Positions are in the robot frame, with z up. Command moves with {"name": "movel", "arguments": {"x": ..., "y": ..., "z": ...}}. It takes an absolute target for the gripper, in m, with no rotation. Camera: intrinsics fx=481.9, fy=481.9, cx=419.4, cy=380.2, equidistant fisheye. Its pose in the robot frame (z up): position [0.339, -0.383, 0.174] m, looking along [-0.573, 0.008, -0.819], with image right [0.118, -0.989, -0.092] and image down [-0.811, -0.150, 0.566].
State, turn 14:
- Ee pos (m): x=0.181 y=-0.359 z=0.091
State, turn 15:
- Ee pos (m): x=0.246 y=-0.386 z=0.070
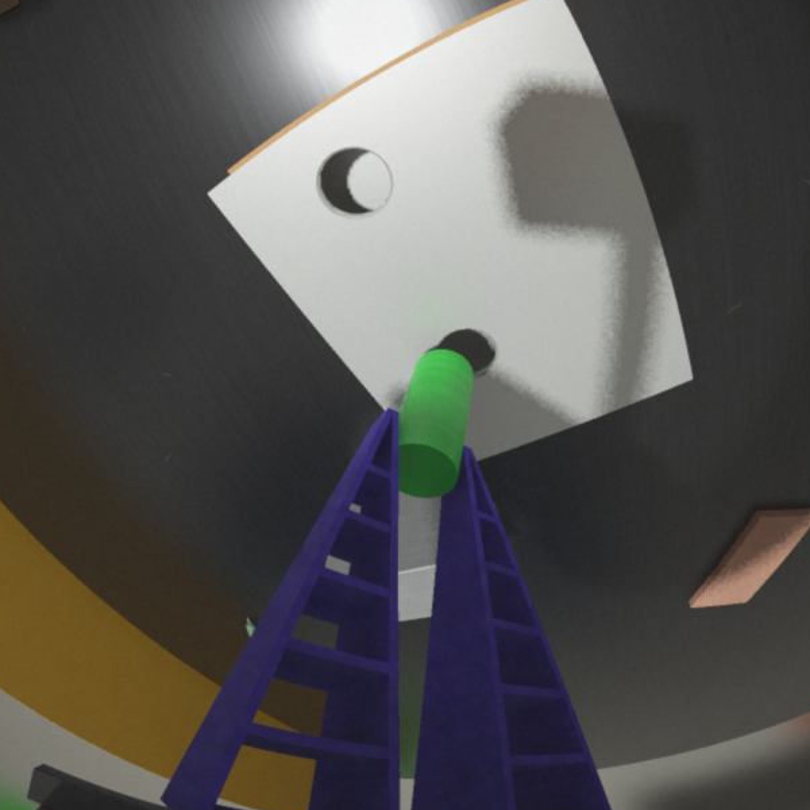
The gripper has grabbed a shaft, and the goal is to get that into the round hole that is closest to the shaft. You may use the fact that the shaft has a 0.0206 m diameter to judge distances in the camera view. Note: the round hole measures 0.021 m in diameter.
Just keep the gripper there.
{"name": "movel", "arguments": {"x": 0.246, "y": -0.386, "z": 0.070}}
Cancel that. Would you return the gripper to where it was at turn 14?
{"name": "movel", "arguments": {"x": 0.181, "y": -0.359, "z": 0.091}}
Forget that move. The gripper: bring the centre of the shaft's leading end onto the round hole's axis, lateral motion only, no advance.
{"name": "movel", "arguments": {"x": 0.250, "y": -0.394, "z": 0.070}}
